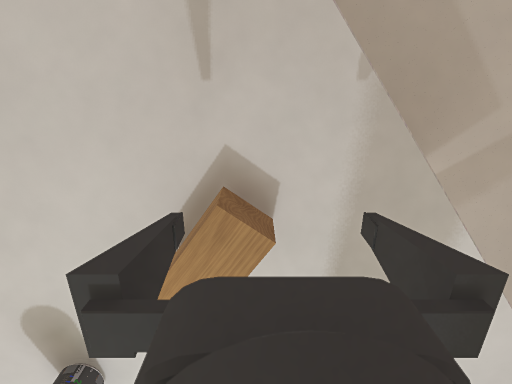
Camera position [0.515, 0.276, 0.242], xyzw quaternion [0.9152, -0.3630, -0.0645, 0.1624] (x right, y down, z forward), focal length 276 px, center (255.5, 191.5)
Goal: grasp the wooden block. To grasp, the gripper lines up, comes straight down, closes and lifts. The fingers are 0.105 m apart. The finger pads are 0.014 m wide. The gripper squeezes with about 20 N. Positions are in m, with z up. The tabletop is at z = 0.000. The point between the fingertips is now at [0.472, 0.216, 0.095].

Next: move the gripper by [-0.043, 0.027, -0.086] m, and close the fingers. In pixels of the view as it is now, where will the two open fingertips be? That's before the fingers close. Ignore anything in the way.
[153, 189] and [270, 189]

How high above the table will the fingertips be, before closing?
0.009 m

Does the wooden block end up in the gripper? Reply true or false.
false
